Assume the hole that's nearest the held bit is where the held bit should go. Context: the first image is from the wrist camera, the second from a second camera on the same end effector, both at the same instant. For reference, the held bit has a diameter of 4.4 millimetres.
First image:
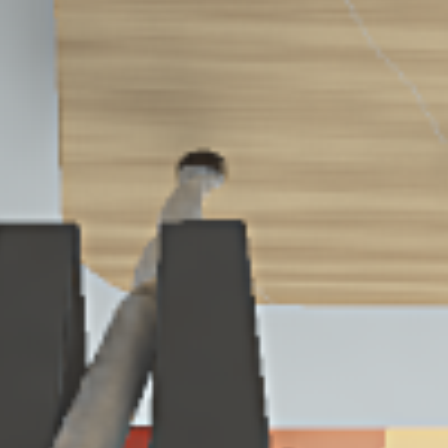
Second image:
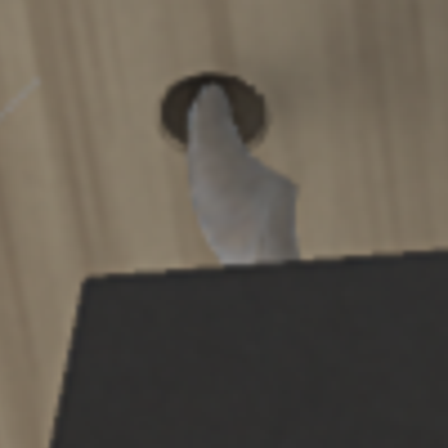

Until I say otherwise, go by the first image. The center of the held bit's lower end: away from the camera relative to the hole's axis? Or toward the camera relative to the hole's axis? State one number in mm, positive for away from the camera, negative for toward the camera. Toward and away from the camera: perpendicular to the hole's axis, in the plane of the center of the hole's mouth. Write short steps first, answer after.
The first image: leading end at (202, 176), hole at (202, 170)
The second image: leading end at (209, 128), hole at (212, 117)
Let g be the gap along the axis, d the offset away from the first image's camera, and s the offset to the right in the first image
s ≈ 0.0 mm
In the first image it looks 0.5 mm out along the axis: 0.66 g + 0.75 d = 0.5
In the second image it looks -0.1 mm across the axis (right is positive): -0.98 d + 0.21 s = -0.1
Solving: g = 0.6 mm, d = 0.1 mm
=> +0.1
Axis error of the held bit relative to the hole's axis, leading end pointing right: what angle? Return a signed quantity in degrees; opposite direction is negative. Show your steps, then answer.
Leading end at (202, 176)
30 mm back along its center line: (143, 316)
If it were straight, that would be at (196, 428)
The difference has a component of 54.9 px left
At about 12.68 px/mm, that's 54.9 / 12.68 = 4.3 mm
Its rear end leans asin(4.3 / 30) = 8° that way, so its leading end points right
=> +8
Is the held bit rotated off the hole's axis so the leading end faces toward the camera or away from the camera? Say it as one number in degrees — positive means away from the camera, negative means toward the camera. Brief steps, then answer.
Leading end at (202, 176)
30 mm back along its center line: (143, 316)
If it were straight, that would be at (196, 428)
The difference has a component of 91.2 px toward the camera
At about 8.86 px/mm, that's 91.2 / 8.86 = 10.3 mm
Its rear end leans asin(10.3 / 30) = 20° that way, so its leading end points away from the camera
=> +20
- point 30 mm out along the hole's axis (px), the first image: (196, 421)
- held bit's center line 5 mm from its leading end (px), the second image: (238, 185)
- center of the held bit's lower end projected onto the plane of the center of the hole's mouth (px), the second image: (210, 117)
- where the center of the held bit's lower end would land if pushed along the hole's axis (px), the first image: (202, 171)
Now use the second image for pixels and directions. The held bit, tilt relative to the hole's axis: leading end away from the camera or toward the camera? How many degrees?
away, 13°
